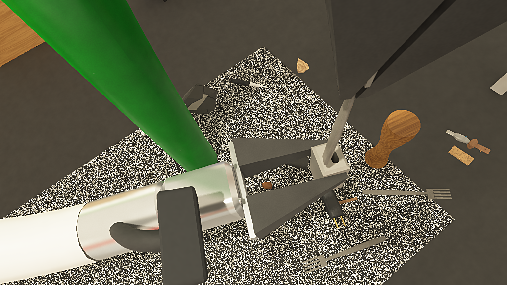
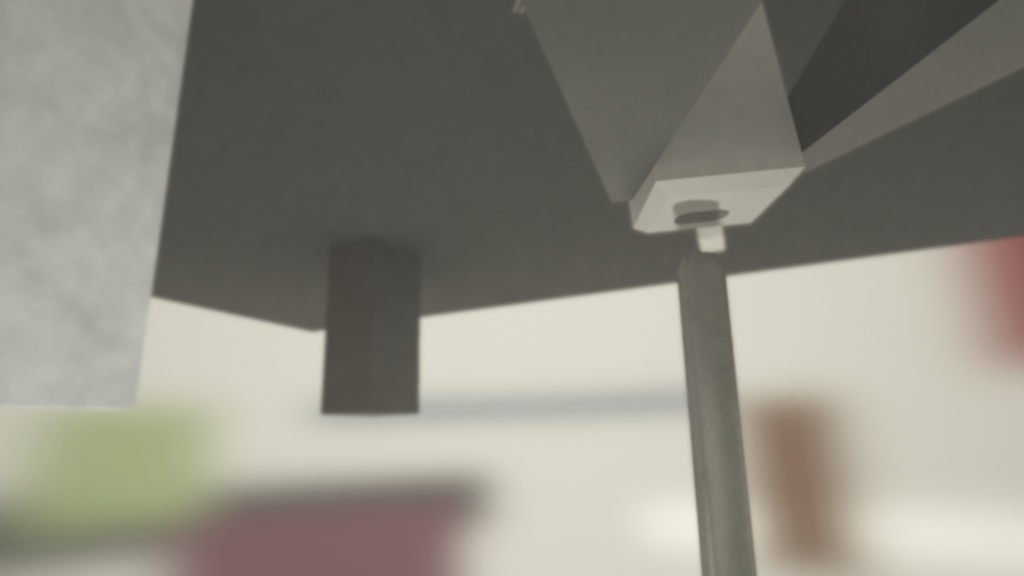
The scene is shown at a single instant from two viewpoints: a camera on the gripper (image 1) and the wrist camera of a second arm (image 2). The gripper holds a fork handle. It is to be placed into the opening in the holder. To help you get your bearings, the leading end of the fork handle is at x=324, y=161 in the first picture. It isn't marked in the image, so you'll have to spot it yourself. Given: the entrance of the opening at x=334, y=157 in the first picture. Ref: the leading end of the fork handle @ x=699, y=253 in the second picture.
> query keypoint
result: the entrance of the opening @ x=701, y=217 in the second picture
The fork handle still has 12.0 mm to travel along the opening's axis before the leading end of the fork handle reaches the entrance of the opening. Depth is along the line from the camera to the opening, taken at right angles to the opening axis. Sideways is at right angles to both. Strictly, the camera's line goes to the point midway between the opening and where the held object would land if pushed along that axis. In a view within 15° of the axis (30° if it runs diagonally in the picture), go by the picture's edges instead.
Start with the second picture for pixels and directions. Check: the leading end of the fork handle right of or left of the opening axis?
Left
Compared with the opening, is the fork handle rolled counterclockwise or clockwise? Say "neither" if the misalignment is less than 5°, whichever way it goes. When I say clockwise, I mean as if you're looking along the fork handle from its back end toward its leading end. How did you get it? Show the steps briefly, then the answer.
Across its leading end, its midline runs from x=685, y=252 to x=712, y=254
Matched to the opening, that would run from x=684, y=253 to x=714, y=253
So it's rolled about 10° clockwise
=> Clockwise
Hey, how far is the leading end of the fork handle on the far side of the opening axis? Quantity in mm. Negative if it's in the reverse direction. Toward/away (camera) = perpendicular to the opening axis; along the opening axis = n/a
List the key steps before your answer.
The second picture: leading end at x=699, y=253, opening at x=701, y=217
The first picture: leading end at x=324, y=161, opening at x=334, y=157
Let g be the gap along the axis, d the offset away from the second picture's camera, and s the offset to the right in the second picture
s ≈ -1.7 mm
In the second picture it looks 6.6 mm out along the axis: 0.94 g + 0.35 d = 6.6
In the first picture it looks -5.3 mm out along the axis: 0.44 g + 0.74 d + 0.51 s = -5.3
Solving: g = 11.9 mm, d = -13.1 mm
=> -13.1
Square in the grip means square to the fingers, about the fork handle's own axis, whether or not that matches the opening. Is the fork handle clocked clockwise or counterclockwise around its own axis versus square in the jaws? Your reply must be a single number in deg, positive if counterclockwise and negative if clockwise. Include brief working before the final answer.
Across its leading end, its midline runs from x=685, y=252 to x=712, y=254
Square in the fingers, that would run from x=685, y=252 to x=712, y=254
So it's rolled about 0°
=> 0
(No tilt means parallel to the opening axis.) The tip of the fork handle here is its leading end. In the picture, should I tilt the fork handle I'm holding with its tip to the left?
Yes
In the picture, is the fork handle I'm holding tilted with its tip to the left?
No
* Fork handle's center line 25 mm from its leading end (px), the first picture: x=329, y=149
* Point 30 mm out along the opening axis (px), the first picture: x=338, y=139
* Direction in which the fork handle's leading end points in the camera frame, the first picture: [0.11, 0.39, 0.91]
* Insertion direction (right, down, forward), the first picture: [0.16, 0.45, 0.88]
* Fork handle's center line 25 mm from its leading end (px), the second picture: x=711, y=386
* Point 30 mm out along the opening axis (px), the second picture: x=728, y=353
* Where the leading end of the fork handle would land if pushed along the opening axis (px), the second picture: x=688, y=195
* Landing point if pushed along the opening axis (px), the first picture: x=323, y=167
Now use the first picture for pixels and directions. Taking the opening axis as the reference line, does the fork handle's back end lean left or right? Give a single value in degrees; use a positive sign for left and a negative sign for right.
-4
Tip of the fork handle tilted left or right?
Left
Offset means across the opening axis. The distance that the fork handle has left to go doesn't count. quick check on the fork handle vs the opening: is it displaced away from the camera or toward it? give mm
toward the camera, 11.6 mm
